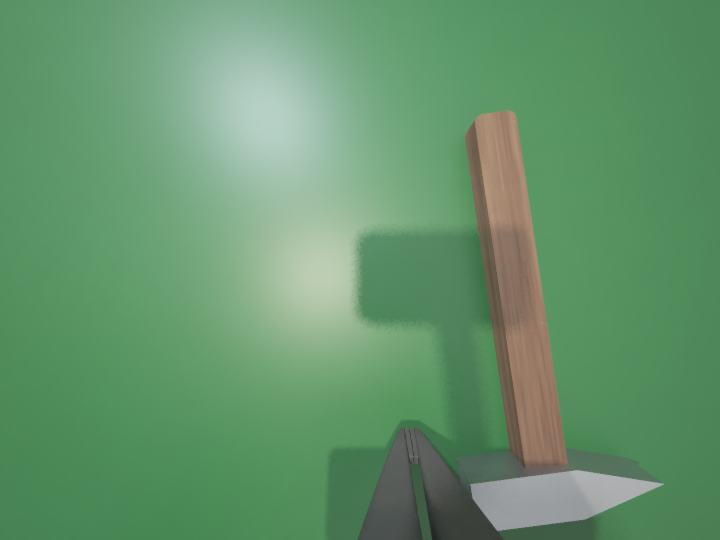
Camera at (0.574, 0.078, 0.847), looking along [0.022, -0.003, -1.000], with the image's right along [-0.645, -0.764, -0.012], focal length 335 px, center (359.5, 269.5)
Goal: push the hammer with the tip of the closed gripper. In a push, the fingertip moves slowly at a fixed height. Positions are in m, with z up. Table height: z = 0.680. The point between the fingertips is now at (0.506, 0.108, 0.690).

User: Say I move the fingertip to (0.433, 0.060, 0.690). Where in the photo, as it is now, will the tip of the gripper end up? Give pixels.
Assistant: (591, 484)

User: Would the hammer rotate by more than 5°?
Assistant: No

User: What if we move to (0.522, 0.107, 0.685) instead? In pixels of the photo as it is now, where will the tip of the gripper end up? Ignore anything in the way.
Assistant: (387, 398)

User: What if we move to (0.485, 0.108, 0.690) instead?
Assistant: (437, 465)

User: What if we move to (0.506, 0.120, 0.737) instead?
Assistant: (401, 520)
